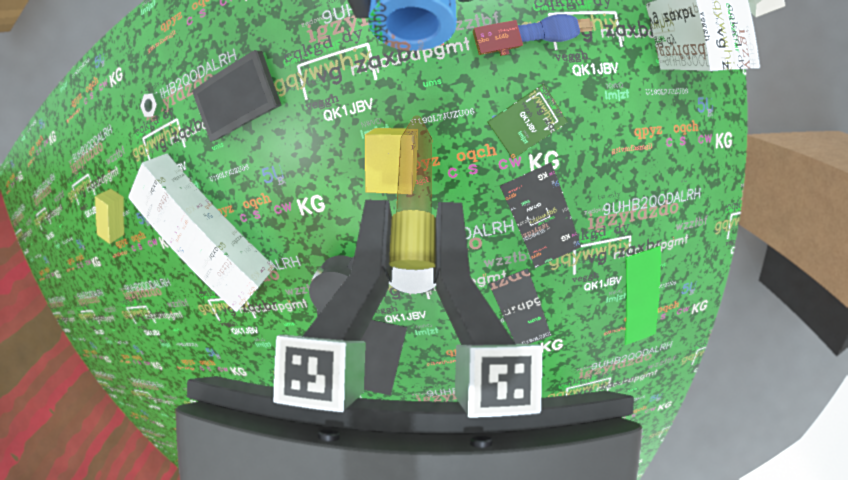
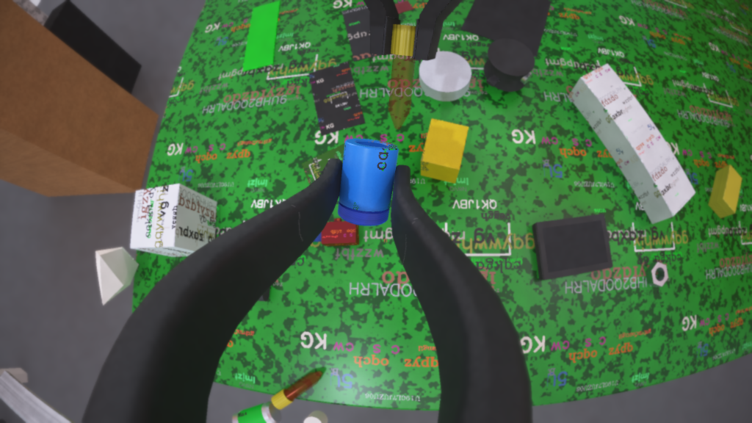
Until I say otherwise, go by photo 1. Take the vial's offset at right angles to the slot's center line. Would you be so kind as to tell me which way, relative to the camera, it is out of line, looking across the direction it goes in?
Away from the camera
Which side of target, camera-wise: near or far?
Far.
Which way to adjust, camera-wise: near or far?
Near.
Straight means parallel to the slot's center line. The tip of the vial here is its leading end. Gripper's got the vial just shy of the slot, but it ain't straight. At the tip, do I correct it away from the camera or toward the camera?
Toward
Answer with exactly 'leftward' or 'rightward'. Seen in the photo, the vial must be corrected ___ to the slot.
leftward
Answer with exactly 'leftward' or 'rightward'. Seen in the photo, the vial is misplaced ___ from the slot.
rightward
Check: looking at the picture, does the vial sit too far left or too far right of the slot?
Too far right
